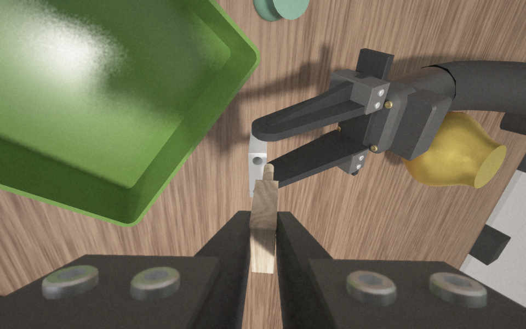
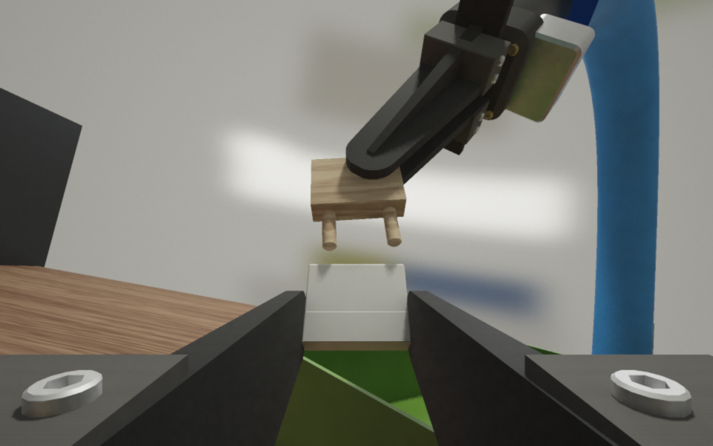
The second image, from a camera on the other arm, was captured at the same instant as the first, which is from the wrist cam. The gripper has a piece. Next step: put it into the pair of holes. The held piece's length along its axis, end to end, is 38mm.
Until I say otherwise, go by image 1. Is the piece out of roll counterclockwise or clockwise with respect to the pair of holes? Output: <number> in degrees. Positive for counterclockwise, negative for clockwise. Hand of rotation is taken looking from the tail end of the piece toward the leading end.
0
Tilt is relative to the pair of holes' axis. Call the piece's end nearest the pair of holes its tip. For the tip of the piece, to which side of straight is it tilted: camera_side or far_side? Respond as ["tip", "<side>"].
["tip", "camera_side"]
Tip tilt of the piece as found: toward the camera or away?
As found, the tip is tilted 4° toward the camera.
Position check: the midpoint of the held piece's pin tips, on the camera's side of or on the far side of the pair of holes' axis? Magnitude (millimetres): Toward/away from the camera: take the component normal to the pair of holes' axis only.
Camera's side, 1.9 mm
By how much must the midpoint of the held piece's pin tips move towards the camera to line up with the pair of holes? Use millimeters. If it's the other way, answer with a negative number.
-1.9
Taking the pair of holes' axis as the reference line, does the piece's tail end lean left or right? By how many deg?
Left, 3°
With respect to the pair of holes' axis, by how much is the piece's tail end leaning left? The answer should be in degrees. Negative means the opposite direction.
3
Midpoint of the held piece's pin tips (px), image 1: [268, 182]
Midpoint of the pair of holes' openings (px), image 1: [257, 177]
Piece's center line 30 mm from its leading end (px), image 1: [263, 234]
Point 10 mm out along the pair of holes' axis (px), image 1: [256, 190]
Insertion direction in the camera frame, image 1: [0.02, -0.61, 0.79]
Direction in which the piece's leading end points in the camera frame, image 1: [0.08, -0.66, 0.75]
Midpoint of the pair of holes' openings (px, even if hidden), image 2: [356, 270]
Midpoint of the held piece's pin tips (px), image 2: [362, 245]
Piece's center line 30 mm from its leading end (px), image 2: [355, 180]
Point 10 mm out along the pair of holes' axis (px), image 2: [356, 244]
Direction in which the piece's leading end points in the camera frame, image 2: [0.07, 0.78, -0.63]
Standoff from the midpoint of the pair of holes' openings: 5.9 mm
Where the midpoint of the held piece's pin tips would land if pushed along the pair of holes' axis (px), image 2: [362, 262]
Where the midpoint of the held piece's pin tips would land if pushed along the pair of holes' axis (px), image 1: [268, 174]
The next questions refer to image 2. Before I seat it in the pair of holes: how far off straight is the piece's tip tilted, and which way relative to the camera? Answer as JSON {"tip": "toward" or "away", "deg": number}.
{"tip": "toward", "deg": 3}
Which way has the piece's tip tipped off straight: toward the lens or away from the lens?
Toward the lens, by 3°.
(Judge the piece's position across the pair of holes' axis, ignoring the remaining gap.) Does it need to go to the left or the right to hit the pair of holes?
left
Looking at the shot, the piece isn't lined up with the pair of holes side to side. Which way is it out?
Right
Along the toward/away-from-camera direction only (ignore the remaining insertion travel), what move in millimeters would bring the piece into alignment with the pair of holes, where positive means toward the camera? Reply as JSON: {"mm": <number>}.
{"mm": -5.6}
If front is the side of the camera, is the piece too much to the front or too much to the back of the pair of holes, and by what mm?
Too much to the front, 5.6 mm.
